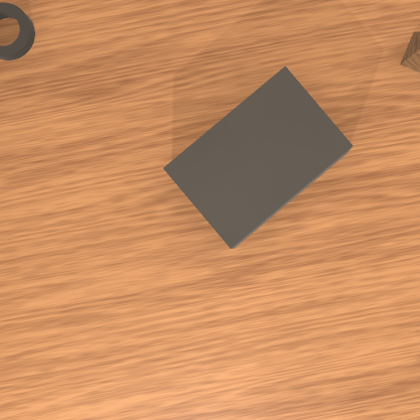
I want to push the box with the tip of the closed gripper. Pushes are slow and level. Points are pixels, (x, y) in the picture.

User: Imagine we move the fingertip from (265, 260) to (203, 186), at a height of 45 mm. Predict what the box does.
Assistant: It slides, and turns clockwise by about 35° (seen from above).
